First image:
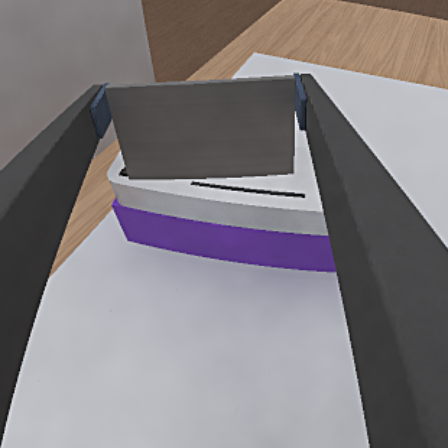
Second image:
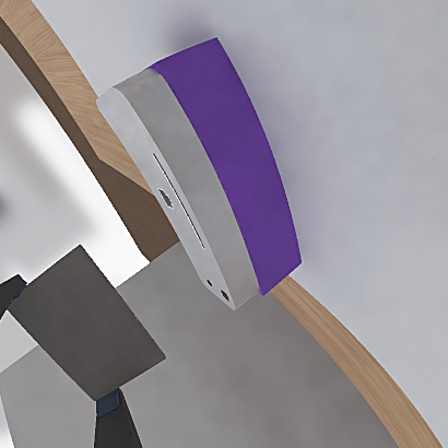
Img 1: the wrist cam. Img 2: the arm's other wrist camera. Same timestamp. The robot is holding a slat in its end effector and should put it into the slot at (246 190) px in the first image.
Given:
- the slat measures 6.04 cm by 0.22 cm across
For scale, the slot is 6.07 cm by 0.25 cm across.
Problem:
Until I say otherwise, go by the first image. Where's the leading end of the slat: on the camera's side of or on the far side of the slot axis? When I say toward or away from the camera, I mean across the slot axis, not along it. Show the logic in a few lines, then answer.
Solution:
The first image: leading end at (209, 177), slot at (246, 190)
The second image: leading end at (127, 305), slot at (181, 204)
Let g be the gap along the axis, d the offset away from the first image's camera, and s the offset to the right in the first image
s ≈ -15.2 mm
In the first image it looks 5.4 mm out along the axis: 0.65 g + 0.76 d + 0.04 s = 5.4
In the second image it looks 39.2 mm out along the axis: 0.95 g + 0.31 d - 0.04 s = 39.2
Solving: g = 52.8 mm, d = -37.2 mm
Final answer: Camera's side
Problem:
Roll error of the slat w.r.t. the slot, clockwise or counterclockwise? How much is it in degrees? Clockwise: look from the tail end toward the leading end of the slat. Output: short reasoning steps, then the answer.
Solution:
Across its leading end, its midline runs from (130, 178) to (292, 172)
Matched to the slot, that would run from (136, 167) to (292, 184)
So it's rolled about 12° counterclockwise
Final answer: Counterclockwise, 12 degrees
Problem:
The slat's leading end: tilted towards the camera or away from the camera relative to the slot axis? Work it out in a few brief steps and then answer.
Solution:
Leading end at (209, 177)
30 mm back along its center line: (200, 107)
If it were straight, that would be at (200, 112)
The difference has a component of 5.7 px away from the camera
At about 1.9 px/mm, that's 5.7 / 1.9 = 3.0 mm
Its tail end leans asin(3.0 / 30) = 6° that way, so its leading end points towards the camera
Final answer: Towards
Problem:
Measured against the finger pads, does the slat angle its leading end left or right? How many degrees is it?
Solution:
0 degrees
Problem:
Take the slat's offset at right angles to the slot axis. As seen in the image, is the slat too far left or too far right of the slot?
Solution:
Too far left
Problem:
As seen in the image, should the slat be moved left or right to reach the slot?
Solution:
Right
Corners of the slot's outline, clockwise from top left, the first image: (192, 181), (305, 193), (304, 197), (191, 184)
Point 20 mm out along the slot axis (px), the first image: (245, 163)
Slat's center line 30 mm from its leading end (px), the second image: (68, 345)
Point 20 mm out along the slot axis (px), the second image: (151, 225)
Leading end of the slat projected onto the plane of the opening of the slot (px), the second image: (230, 229)
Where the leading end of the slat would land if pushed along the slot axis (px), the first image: (222, 252)
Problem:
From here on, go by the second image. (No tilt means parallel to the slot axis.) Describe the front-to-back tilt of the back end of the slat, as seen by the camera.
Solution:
Leaning away from the camera
